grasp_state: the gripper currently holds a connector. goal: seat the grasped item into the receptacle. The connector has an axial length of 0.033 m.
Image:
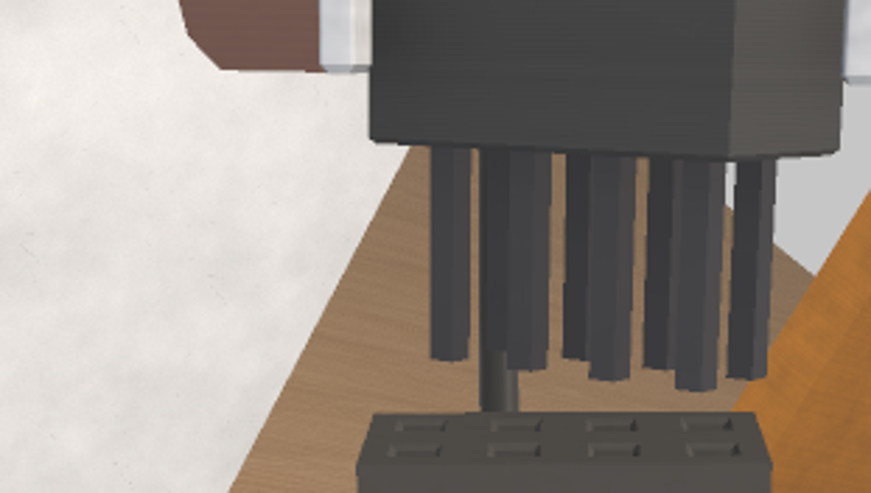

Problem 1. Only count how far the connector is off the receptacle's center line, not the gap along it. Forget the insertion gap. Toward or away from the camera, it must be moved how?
Toward the camera
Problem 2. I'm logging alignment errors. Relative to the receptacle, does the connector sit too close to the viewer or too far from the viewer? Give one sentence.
It sits too far from the viewer.
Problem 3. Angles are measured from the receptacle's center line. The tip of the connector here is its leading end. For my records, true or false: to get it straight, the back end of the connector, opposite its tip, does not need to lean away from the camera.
True
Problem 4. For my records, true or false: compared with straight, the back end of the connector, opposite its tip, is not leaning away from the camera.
False
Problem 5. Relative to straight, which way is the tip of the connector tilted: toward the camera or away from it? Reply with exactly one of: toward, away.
toward
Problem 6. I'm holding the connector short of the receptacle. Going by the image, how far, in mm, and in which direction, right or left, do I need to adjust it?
1.6 mm, left
